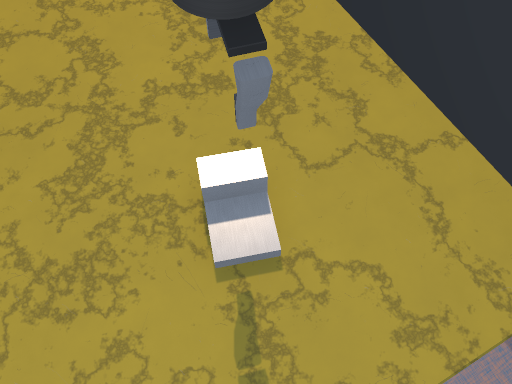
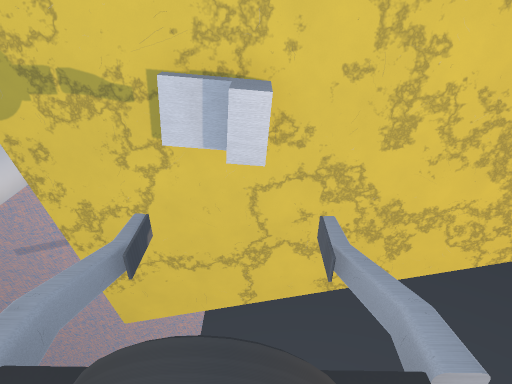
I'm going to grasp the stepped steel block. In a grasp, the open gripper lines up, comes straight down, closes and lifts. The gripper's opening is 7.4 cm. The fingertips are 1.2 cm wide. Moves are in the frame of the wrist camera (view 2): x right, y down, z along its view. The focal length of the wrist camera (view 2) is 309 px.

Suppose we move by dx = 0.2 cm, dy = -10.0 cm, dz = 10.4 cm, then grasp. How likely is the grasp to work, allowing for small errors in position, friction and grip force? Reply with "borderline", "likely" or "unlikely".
borderline

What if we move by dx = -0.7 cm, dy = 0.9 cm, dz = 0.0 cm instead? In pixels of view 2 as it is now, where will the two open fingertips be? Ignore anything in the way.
[134, 244] and [302, 246]

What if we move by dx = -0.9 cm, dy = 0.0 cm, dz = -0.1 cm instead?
[129, 225] and [298, 227]

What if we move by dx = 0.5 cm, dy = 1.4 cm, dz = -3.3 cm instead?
[132, 278] and [352, 280]

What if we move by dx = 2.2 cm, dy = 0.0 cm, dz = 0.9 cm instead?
[204, 223] and [362, 224]

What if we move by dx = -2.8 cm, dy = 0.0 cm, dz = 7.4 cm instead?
[146, 213] and [255, 214]

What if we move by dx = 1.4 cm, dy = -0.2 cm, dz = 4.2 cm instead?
[199, 214] and [327, 215]

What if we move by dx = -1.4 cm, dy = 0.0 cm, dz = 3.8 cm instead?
[148, 217] and [279, 219]

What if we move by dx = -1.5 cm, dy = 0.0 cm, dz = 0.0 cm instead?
[116, 225] and [283, 227]
